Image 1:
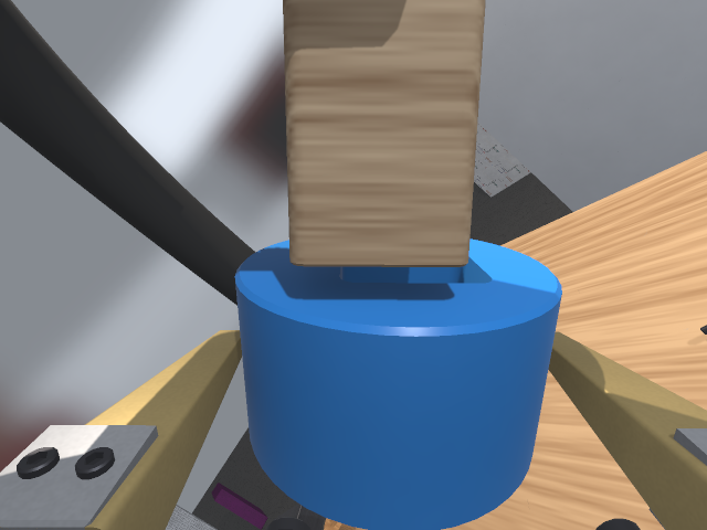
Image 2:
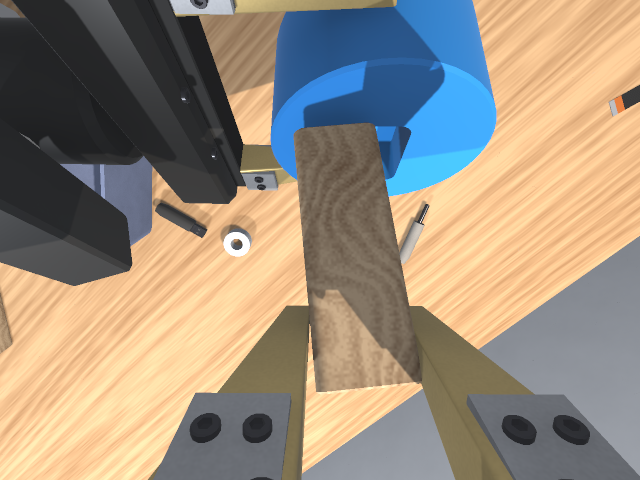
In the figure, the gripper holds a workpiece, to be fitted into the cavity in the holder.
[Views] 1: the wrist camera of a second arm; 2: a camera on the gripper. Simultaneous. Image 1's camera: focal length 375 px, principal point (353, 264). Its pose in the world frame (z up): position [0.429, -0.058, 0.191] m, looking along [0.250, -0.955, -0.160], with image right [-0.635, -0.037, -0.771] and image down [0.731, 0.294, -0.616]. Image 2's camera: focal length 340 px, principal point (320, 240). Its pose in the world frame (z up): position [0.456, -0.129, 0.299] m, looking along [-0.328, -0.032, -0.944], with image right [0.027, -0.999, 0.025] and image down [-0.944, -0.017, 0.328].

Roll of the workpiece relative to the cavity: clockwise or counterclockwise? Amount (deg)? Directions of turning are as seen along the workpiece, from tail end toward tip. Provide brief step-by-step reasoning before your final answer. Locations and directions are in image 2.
Across its tip, its midline runs from (297, 159) to (368, 152)
Matched to the cavity, that would run from (297, 159) to (368, 152)
So it's rolled about 0°
Final answer: 0°
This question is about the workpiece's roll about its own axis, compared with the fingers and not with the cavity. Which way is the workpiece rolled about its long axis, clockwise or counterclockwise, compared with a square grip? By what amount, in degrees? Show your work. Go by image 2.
Across its tip, its midline runs from (297, 159) to (368, 152)
Square in the fingers, that would run from (297, 159) to (368, 152)
So it's rolled about 0°
Final answer: 0°
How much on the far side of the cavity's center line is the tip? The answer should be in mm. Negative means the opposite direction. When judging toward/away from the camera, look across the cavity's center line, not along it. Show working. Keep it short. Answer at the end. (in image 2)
Image 2: tip at (332, 155), cavity at (366, 156)
Image 1: tip at (375, 255), cavity at (409, 265)
Let g be the gap along the axis, d the offset away from image 2's camera, and s the offset to the right in image 2
s ≈ -12.6 mm
In image 2 it looks -1.2 mm out along the axis: 0.83 g + 0.55 d + 0.03 s = -1.2
In image 1 it looks -7.4 mm across the axis (right is positive): 0.97 d - 0.26 s = -7.4
Solving: g = 6.3 mm, d = -11.0 mm
Final answer: -11.0
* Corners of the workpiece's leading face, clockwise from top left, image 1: (306, 246), (438, 247), (469, 267), (290, 266)
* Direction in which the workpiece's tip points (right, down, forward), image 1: [-0.01, 0.98, 0.19]
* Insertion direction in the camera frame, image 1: [-0.01, 0.96, 0.29]
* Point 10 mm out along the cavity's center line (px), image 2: (368, 179)
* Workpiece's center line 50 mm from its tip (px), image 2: (351, 295)
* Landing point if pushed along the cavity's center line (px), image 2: (332, 141)
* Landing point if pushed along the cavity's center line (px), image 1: (375, 282)
